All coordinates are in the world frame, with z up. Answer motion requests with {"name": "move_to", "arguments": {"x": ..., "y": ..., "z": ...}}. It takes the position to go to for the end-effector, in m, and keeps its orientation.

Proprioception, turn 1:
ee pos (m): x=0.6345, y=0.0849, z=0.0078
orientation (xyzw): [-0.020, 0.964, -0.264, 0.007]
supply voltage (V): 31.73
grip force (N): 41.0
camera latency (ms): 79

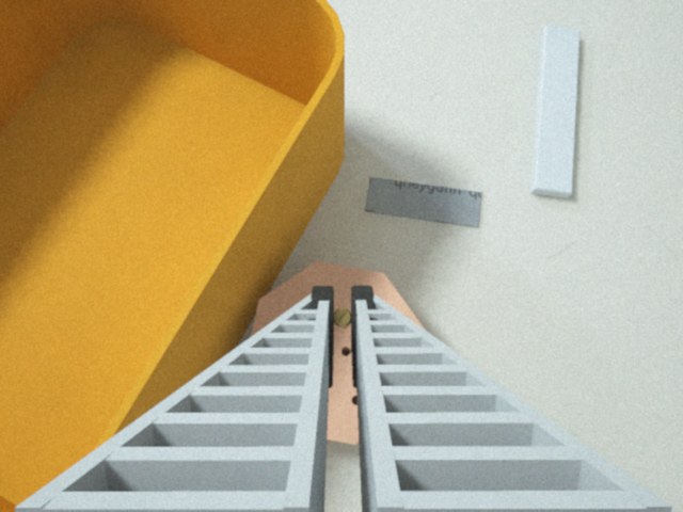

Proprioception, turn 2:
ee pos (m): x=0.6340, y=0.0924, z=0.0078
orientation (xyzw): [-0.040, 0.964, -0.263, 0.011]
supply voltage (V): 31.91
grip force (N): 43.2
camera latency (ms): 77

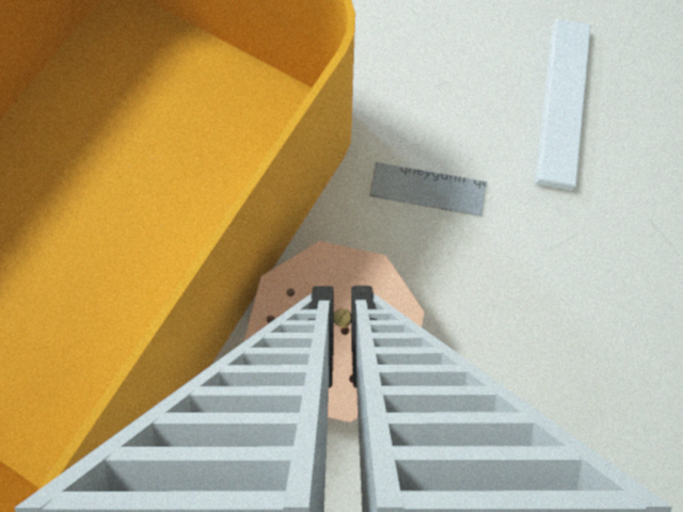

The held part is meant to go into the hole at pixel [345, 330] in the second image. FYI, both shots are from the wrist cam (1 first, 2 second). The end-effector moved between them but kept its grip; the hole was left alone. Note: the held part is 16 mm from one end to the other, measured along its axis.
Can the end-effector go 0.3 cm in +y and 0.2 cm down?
{"name": "move_to", "arguments": {"x": 0.6340, "y": 0.0954, "z": 0.0058}}
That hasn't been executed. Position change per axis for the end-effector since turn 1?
x=-0.0005, y=0.0075, z=0.0000
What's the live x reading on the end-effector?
0.6340
